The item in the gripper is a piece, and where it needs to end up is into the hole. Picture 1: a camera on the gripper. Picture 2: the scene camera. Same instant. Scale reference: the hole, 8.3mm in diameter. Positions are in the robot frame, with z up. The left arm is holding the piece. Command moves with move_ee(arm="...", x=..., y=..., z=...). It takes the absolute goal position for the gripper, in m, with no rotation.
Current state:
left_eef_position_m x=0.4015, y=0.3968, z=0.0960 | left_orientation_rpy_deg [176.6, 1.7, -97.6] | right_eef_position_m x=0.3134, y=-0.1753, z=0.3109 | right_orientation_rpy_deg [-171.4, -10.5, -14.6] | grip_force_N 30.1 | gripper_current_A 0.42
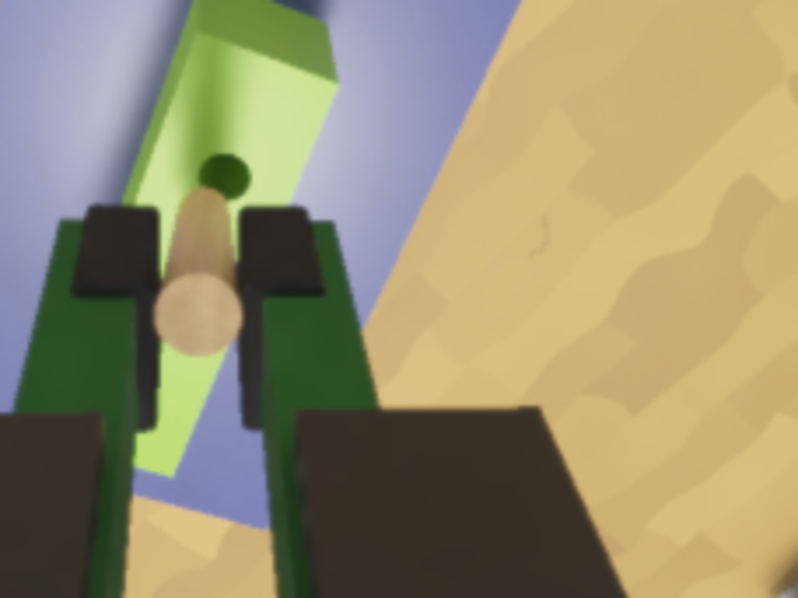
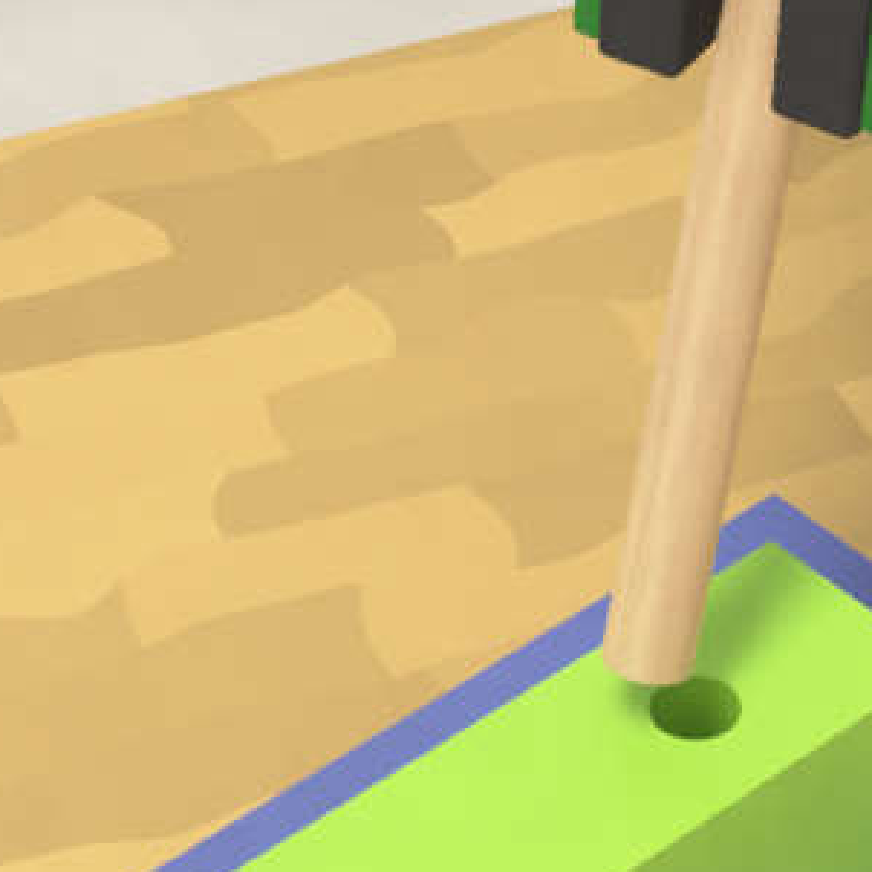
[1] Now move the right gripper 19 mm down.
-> move_ee(arm="right", x=0.3134, y=-0.1753, z=0.2919)
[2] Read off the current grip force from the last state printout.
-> 30.1 N
